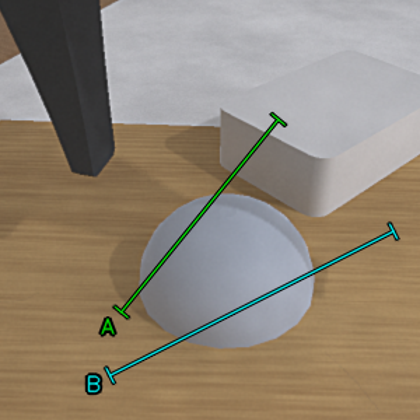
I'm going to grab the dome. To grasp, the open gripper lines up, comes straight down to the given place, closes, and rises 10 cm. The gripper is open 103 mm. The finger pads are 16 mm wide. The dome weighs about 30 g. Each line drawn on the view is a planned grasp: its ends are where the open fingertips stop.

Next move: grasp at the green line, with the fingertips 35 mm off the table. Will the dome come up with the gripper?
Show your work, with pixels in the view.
Open fingertips: (121, 312) and (278, 119)
Way in: clear.
Between the pads: nothing. They close 6 mm short of it.
Answer: No.
